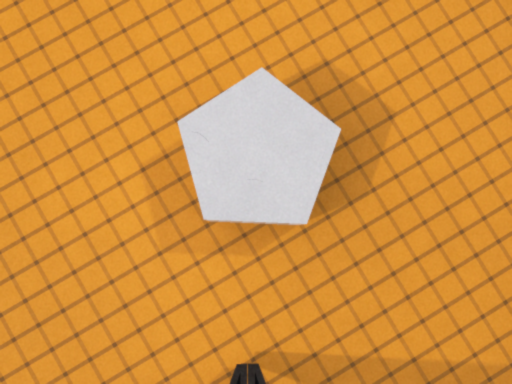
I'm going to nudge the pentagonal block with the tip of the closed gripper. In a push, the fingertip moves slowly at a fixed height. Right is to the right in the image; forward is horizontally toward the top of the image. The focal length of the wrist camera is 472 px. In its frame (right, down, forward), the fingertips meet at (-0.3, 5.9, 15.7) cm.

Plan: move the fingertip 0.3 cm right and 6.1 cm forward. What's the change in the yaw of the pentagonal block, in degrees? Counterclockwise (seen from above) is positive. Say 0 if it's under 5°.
0

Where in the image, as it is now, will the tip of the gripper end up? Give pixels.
(255, 186)

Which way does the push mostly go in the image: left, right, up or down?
up
